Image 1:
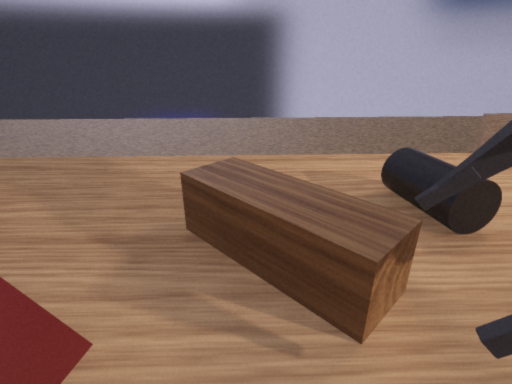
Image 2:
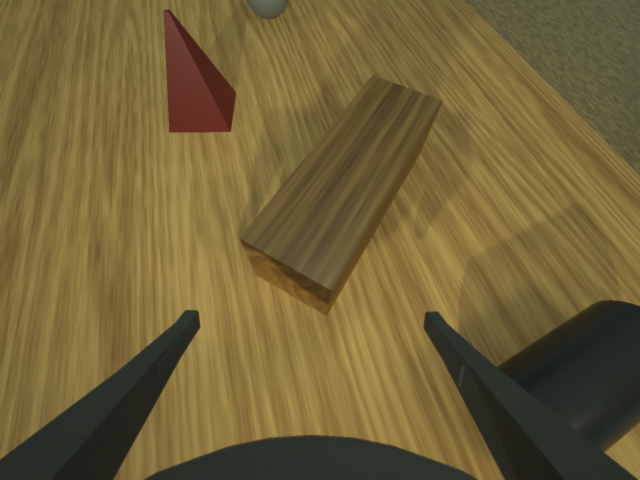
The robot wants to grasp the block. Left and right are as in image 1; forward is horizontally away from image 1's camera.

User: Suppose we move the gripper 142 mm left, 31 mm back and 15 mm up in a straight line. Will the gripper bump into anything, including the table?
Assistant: Yes.
